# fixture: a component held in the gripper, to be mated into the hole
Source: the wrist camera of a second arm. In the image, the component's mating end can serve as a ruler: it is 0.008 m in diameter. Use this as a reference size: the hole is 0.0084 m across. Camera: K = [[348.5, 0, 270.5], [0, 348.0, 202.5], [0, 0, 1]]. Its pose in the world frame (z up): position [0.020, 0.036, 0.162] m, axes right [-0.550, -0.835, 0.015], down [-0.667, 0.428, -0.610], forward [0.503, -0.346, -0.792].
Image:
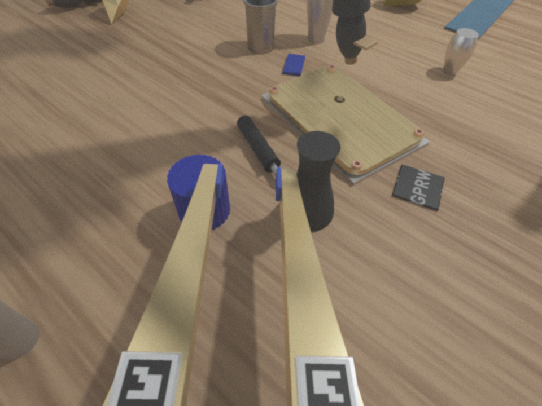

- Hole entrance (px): [339, 99]
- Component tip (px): [350, 61]
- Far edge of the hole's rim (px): [340, 96]
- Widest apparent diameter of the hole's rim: 12 px
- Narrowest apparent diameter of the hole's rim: 7 px
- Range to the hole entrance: 26.9 cm
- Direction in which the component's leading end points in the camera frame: [0.18, 0.58, 0.80]
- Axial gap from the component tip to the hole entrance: 29.9 mm
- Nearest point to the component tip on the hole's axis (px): [347, 61]
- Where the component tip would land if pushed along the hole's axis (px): [342, 99]

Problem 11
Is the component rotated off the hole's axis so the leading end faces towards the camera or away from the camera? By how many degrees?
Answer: Away, 4°

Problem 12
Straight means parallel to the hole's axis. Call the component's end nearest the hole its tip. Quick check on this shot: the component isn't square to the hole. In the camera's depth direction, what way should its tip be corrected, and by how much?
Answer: Toward the camera, 4°

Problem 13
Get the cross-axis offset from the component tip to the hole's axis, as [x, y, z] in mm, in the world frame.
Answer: [1.7, 1.7, 0.0]

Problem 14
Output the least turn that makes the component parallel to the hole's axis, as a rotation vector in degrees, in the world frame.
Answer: [10, -5, 0]

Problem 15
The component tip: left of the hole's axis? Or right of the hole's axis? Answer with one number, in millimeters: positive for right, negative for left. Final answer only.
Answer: +2.4

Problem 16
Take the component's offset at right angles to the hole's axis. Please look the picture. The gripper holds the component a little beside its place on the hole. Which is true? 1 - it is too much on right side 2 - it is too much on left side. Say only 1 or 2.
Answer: 1

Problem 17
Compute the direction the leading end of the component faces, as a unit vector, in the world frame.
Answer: [-0.08, -0.18, -0.98]

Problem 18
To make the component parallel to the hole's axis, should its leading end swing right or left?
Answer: Left

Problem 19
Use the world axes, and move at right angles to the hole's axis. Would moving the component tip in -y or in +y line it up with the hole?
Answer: +y

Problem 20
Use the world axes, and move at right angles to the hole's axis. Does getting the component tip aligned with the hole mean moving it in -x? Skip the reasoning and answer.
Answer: No
